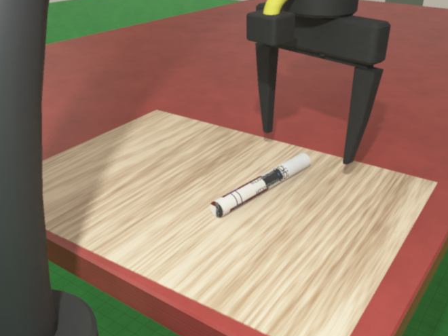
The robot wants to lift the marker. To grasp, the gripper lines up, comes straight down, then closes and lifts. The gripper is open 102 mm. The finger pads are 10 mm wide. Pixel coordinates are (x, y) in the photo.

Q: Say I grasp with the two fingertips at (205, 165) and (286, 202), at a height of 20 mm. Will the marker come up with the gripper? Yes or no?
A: No
